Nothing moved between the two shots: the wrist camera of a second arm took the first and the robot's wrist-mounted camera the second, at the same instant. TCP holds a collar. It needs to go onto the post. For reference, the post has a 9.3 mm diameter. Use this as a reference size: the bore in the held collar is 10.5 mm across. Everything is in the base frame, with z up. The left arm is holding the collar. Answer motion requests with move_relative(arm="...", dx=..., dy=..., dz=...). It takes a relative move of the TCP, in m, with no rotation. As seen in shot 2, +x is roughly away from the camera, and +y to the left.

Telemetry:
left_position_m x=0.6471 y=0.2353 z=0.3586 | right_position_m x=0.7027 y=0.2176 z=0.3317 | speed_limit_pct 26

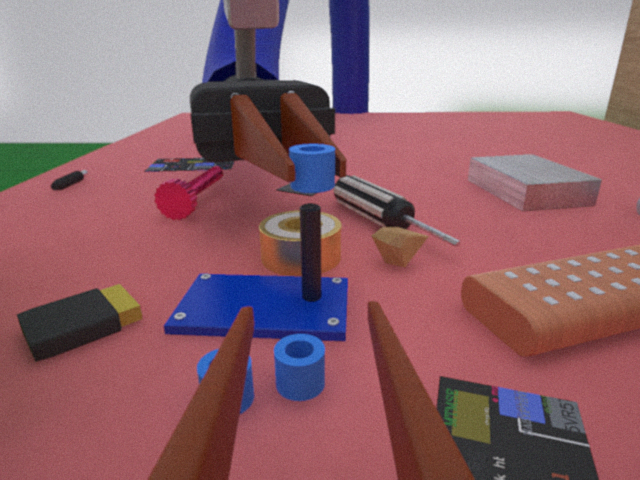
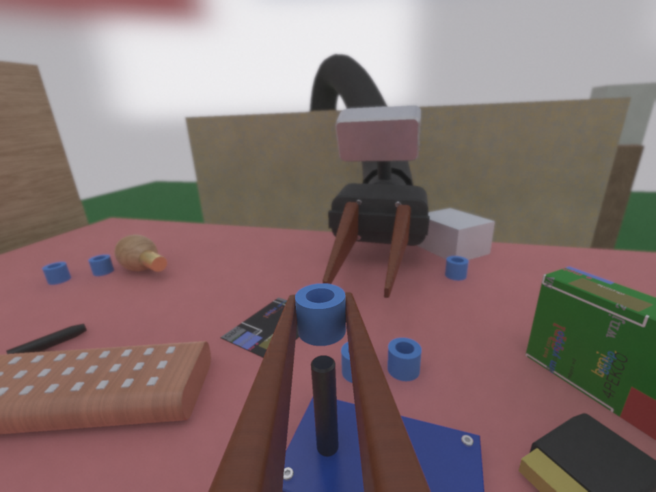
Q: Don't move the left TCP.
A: move_relative(arm="left", dx=0.0000, dy=0.0000, dz=0.0000)
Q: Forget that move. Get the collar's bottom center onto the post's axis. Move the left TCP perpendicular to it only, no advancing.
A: move_relative(arm="left", dx=-0.0053, dy=0.0001, dz=0.0000)
